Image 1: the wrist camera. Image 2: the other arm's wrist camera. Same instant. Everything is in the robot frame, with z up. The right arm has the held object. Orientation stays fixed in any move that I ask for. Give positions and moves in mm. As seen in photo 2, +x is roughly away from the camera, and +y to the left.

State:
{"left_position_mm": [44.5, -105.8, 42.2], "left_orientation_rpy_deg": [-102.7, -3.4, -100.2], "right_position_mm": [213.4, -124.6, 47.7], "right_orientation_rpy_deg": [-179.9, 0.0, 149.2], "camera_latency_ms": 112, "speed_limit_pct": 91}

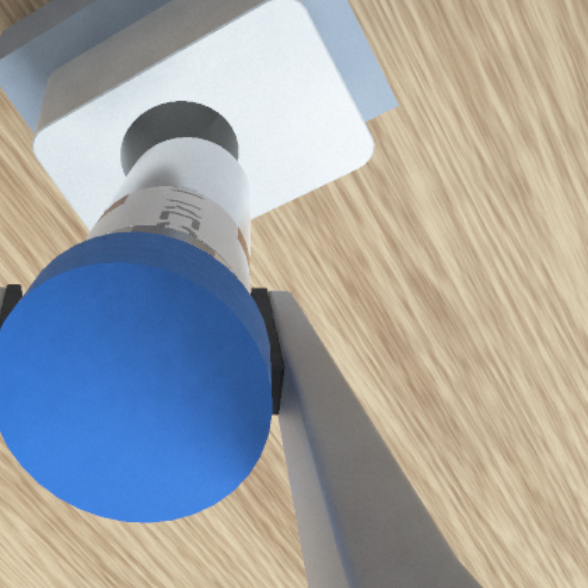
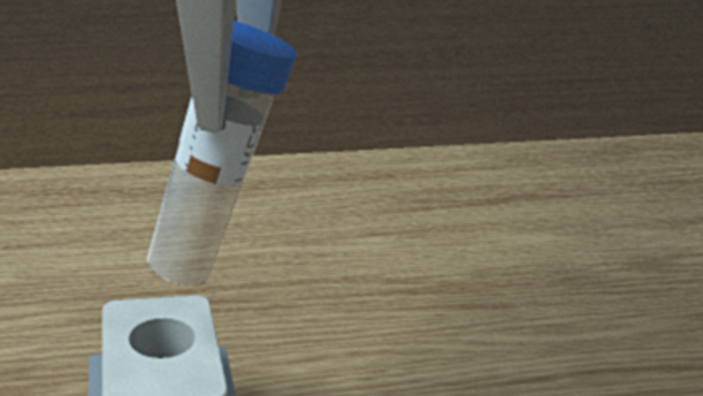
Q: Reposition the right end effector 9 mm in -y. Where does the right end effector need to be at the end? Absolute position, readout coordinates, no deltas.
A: [213.4, -133.6, 47.7]
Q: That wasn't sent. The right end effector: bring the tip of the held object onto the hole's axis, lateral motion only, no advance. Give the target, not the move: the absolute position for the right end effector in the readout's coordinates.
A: [217.9, -116.6, 47.7]
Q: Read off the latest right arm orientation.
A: [-179.9, 0.0, 149.2]
